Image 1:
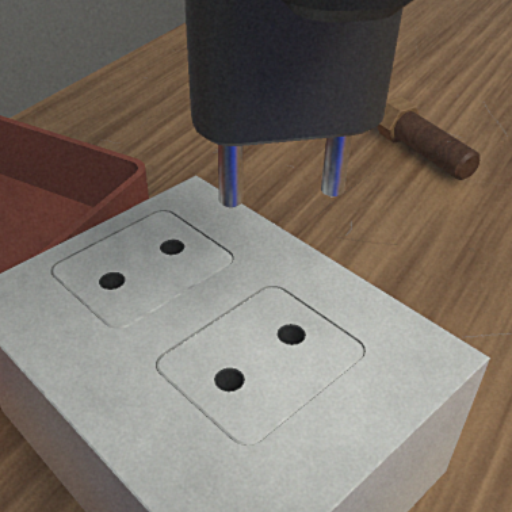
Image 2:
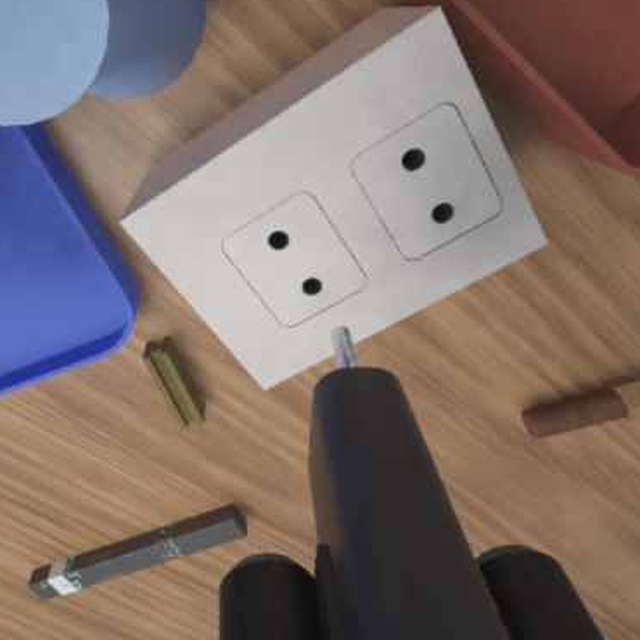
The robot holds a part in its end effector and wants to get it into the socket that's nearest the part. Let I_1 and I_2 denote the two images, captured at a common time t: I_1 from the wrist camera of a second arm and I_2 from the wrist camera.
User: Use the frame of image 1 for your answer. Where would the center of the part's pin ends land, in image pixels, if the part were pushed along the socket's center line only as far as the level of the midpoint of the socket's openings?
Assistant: (274, 340)

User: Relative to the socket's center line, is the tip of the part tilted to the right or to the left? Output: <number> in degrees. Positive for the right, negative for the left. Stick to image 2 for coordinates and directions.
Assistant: 2

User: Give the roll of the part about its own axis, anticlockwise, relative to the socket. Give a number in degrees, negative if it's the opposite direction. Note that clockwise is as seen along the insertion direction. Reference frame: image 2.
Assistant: -33

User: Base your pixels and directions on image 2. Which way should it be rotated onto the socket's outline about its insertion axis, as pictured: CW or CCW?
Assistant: CCW

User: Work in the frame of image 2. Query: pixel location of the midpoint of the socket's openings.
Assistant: (295, 264)

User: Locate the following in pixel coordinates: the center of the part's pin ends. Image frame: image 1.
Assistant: (282, 196)

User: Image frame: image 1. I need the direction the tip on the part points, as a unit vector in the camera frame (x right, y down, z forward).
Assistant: [0.00, 0.71, 0.70]

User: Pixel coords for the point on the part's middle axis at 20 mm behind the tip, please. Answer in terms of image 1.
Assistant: (288, 96)

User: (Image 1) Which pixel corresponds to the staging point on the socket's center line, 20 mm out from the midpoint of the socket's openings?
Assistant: (263, 289)

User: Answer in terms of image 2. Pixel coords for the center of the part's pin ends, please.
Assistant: (336, 367)

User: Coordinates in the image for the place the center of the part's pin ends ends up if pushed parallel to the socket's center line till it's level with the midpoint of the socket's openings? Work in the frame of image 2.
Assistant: (309, 275)

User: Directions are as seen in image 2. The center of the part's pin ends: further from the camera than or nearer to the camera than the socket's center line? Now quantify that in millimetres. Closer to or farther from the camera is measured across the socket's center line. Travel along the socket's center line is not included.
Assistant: Further, 5 mm

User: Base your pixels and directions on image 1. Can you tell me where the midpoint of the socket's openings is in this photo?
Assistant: (261, 356)

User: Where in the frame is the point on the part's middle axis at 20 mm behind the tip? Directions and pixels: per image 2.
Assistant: (356, 445)
